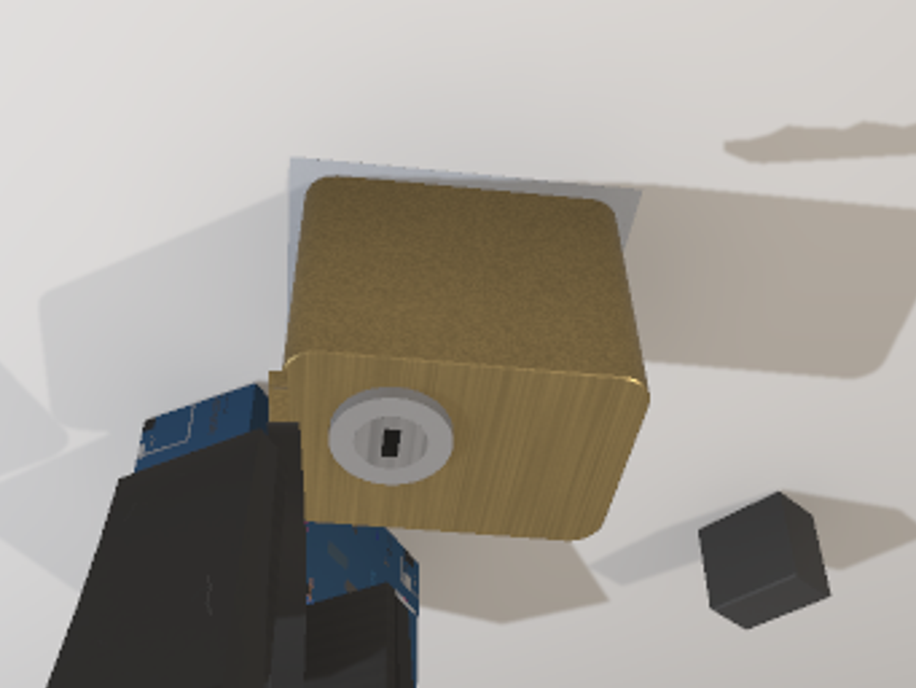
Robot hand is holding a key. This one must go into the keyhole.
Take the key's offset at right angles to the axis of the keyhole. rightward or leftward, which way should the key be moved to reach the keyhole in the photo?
rightward
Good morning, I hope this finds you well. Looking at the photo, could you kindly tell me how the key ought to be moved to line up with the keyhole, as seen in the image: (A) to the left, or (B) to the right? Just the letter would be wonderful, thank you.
B
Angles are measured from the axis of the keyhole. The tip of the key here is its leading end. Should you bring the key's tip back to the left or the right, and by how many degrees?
The right, 6.4°
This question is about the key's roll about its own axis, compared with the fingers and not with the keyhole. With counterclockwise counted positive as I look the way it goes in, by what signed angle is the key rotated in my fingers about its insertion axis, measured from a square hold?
-30.8°
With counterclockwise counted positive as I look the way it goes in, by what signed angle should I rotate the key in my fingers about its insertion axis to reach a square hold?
30.8°
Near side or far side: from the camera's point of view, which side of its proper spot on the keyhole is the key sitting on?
Near side
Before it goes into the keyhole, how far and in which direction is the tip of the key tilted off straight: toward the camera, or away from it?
7.9° away from the camera
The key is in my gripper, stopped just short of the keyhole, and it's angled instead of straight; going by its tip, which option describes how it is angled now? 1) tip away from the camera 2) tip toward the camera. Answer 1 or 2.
1
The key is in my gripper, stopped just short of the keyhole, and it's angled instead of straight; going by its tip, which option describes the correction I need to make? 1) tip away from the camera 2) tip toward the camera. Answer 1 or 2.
2
